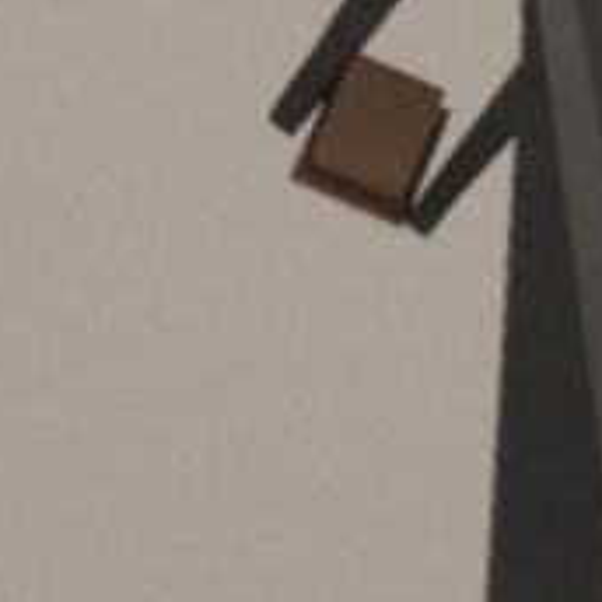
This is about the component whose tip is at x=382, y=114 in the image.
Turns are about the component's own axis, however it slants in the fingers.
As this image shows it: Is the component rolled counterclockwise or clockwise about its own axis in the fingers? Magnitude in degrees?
Counterclockwise, 13 degrees
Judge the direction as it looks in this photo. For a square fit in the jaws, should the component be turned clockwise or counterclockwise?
Clockwise
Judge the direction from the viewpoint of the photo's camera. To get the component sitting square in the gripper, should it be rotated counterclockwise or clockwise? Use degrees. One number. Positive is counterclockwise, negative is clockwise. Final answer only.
-13
